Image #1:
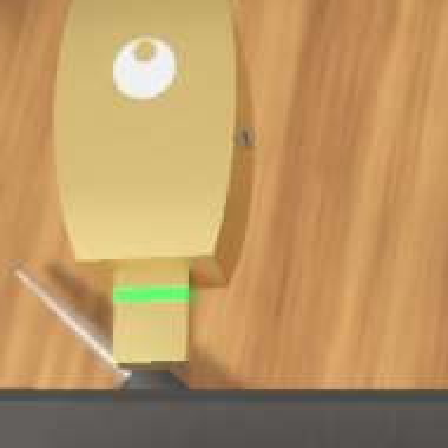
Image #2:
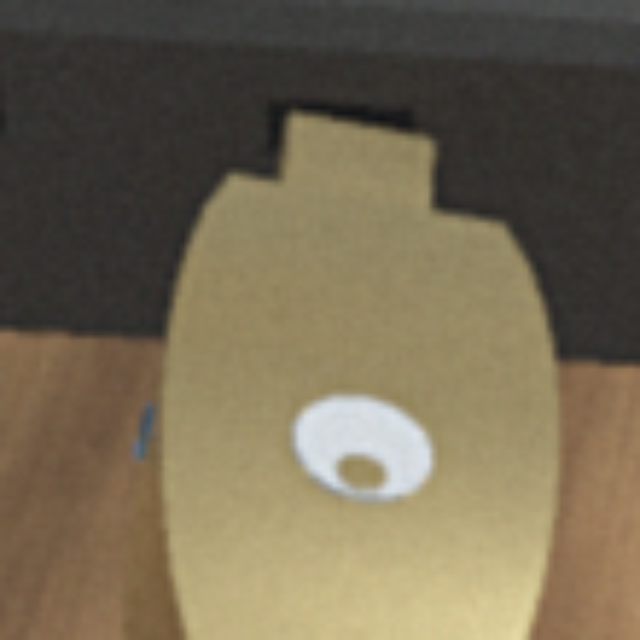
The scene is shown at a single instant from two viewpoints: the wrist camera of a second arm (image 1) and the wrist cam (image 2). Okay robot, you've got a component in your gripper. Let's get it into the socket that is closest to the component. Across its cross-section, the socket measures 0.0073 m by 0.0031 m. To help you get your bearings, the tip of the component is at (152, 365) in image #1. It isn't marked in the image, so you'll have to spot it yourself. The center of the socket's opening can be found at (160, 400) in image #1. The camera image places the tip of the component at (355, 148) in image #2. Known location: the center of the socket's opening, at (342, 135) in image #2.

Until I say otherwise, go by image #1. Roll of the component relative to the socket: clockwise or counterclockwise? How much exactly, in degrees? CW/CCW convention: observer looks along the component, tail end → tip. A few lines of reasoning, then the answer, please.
Across its tip, its midline runs from (116, 366) to (189, 364)
Matched to the socket, that would run from (115, 365) to (190, 366)
So it's rolled about 9° clockwise
=> clockwise, 9°
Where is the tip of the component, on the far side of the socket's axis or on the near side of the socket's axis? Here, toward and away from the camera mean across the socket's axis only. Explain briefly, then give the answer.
Image #1: tip at (152, 365), socket at (160, 400)
Image #2: tip at (355, 148), socket at (342, 135)
Let g be the gap along the axis, d the offset away from image #1's camera, and s the offset to the right in image #1
s ≈ -0.8 mm
In image #1 it looks 3.2 mm out along the axis: 0.98 g - 0.22 d = 3.2
In image #2 it looks 0.6 mm out along the axis: 0.58 g + 0.81 d + 0.05 s = 0.6
Solving: g = 3.0 mm, d = -1.3 mm
=> near side
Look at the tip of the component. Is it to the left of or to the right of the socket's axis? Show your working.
Tip at (152, 365), socket at (160, 400)
Gap along the axis ≈ 3.0 mm
Pushed straight in, it lands at (152, 397)
Its miss has a component of 8.3 px left
Scale that way ≈ 10.84 px/mm
Offset = 8.3 / 10.84 = 0.8 mm
=> left
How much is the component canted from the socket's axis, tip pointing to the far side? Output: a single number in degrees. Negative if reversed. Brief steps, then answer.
Tip at (152, 365)
30 mm back along its center line: (159, 63)
If it were straight, that would be at (155, 55)
The difference has a component of 7.9 px to the far side
At about 4.95 px/mm, that's 7.9 / 4.95 = 1.6 mm
Its tail end leans asin(1.6 / 30) = 3° that way, so its tip points to the near side
=> -3
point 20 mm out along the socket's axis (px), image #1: (162, 193)
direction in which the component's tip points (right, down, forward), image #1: [-0.01, 0.99, -0.16]
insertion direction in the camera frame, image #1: [0.00, 0.99, -0.10]
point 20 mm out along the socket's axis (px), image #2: (331, 401)
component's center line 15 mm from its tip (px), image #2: (344, 361)
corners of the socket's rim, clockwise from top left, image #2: (268, 104), (418, 112), (414, 166), (266, 157)
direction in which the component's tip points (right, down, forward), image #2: [0.02, -0.78, 0.62]
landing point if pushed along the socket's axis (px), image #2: (357, 111)
